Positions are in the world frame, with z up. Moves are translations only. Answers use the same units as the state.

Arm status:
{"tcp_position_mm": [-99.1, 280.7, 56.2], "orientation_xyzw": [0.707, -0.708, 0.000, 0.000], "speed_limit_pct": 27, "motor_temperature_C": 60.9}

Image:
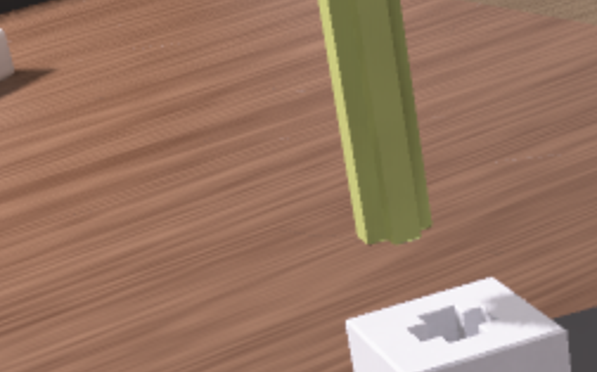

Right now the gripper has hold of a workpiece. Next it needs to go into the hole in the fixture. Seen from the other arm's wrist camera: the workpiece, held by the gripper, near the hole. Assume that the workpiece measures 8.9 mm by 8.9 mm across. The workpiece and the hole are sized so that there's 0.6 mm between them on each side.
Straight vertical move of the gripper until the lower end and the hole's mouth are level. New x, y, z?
[-99.1, 280.7, 46.8]
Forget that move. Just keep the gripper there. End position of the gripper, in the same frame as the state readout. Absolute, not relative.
[-99.1, 280.7, 56.2]
